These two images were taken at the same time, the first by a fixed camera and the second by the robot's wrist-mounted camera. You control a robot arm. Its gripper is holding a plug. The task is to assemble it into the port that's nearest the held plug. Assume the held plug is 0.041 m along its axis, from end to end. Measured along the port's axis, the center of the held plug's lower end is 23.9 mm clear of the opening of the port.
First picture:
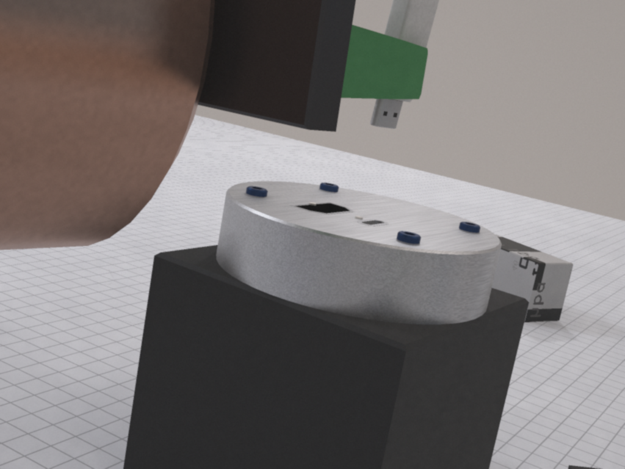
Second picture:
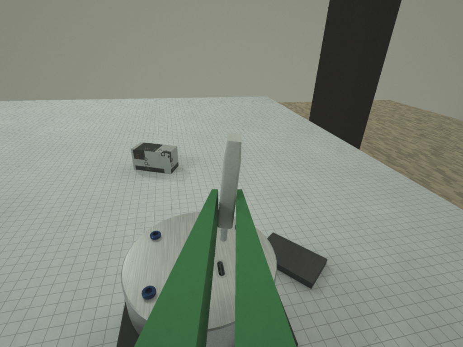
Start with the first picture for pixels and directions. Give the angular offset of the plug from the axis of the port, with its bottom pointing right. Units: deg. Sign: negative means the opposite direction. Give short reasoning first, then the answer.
Bottom at (382,126)
20 mm back along its center line: (405,42)
If it were straight, that would be at (399,41)
The difference has a component of 5.7 px right
At about 4.32 px/mm, that's 5.7 / 4.32 = 1.3 mm
Its top leans asin(1.3 / 20) = 4° that way, so its bottom points left
Answer: -4
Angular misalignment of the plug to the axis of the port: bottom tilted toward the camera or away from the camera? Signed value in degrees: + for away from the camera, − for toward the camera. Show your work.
If it were straight, the plug would be seen about 86° from end-on
It's seen about 84° from end-on
Its top leans 86 - 84 = 2° toward the camera, so its bottom points away from the camera
Answer: 2
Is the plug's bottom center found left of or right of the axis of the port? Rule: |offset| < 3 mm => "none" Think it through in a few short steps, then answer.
Bottom at (382,126), port at (373,222)
Gap along the axis ≈ 23.9 mm
Pushed straight in, it lands at (363,224)
Its miss has a component of 8.8 px left
Scale that way ≈ 4.09 px/mm
Offset = 8.8 / 4.09 = 2.2 mm
Answer: none
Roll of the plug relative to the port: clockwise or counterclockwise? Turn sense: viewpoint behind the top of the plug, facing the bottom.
Clockwise
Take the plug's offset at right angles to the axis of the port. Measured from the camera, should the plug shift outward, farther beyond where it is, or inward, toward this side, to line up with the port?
Outward
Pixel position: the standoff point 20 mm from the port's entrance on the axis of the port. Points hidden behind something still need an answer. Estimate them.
(388,143)
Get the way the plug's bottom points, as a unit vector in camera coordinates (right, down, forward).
[-0.24, 0.94, 0.24]
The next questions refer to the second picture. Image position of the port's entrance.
(220,268)
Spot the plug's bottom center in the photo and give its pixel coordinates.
(223,234)
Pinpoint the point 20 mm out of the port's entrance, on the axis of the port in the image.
(221,234)
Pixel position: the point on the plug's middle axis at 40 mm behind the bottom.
(234,138)
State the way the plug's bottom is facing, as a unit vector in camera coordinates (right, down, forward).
[-0.10, 0.89, 0.45]
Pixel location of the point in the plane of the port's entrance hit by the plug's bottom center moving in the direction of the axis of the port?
(222,277)
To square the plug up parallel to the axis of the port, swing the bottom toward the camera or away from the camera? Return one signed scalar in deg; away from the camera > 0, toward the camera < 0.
1
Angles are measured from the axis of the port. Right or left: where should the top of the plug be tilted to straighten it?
left
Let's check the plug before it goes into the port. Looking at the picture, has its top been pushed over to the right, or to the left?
Right
